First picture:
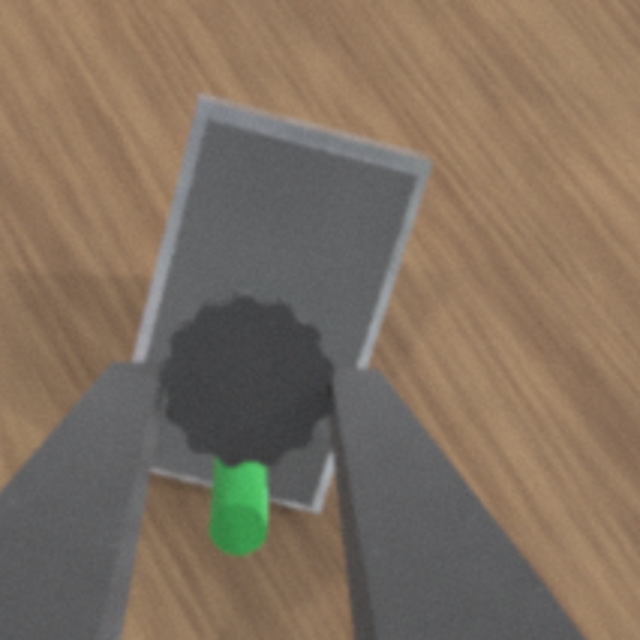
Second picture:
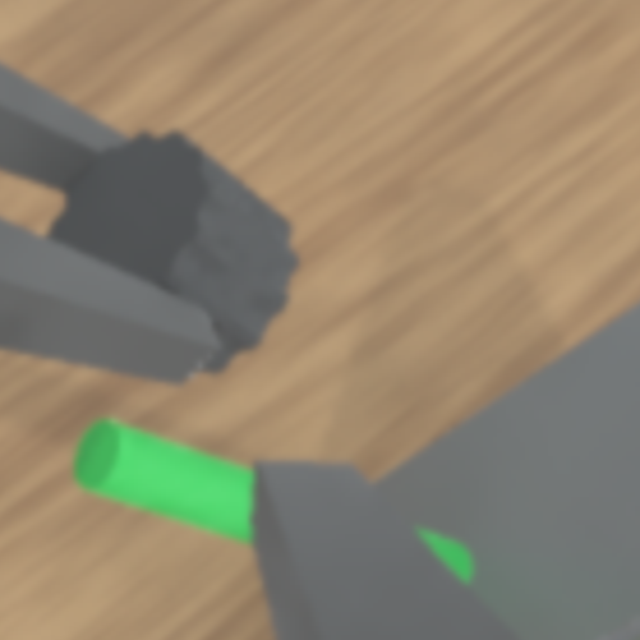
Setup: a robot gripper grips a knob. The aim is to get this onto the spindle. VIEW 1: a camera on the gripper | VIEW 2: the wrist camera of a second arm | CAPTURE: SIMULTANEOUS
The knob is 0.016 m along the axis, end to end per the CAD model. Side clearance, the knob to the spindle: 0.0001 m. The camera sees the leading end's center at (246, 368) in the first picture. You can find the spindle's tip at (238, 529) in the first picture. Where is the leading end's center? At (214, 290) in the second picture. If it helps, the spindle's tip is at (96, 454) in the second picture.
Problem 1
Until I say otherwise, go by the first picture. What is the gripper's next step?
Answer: Tilt the knob's tail end 14° away from the camera, pivoting on its leading end. Move the knob 26.5 mm away from the camera. Then push it straight on.

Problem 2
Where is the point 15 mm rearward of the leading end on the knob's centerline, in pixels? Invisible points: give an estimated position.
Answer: (247, 382)

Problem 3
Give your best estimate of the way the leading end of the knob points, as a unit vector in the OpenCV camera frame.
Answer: [0.00, -0.11, 0.99]

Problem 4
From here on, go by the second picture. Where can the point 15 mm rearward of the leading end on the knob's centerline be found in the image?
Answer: (130, 225)

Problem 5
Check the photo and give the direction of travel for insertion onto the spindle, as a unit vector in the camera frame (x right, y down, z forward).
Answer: [0.82, 0.27, 0.51]

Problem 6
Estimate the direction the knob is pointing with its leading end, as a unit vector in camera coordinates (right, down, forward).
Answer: [0.66, 0.41, 0.63]

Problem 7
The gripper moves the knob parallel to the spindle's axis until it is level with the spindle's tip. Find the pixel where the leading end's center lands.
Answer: (236, 298)

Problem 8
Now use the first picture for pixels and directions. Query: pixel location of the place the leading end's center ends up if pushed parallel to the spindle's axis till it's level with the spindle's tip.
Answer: (246, 360)
